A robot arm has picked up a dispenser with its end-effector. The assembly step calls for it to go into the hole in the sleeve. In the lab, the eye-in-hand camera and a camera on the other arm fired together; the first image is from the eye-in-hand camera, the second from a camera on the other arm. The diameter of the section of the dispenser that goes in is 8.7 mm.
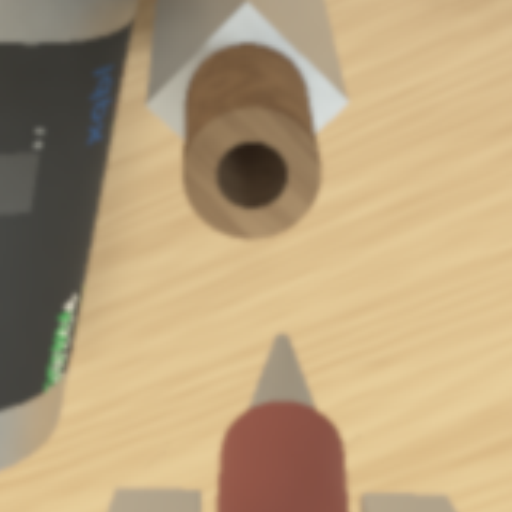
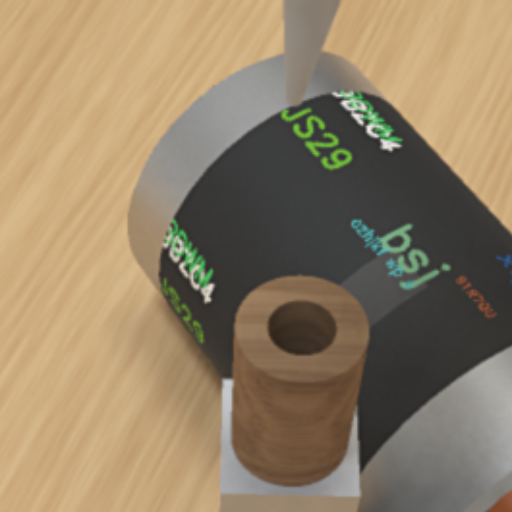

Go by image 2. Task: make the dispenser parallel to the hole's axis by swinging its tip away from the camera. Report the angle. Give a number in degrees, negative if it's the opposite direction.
0

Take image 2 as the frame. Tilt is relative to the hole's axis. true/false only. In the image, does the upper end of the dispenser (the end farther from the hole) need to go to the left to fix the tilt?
true

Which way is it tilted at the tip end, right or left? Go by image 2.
left
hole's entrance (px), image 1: (252, 175)
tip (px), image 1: (282, 340)
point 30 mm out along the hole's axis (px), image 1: (259, 283)
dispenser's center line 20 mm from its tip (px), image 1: (282, 433)
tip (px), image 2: (293, 100)
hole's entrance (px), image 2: (302, 327)
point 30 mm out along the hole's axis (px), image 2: (321, 158)
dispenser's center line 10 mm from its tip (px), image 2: (307, 22)
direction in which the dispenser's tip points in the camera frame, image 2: [-0.09, 0.48, 0.87]
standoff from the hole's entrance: 37.6 mm
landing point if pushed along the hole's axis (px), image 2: (274, 323)
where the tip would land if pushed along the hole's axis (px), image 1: (269, 196)
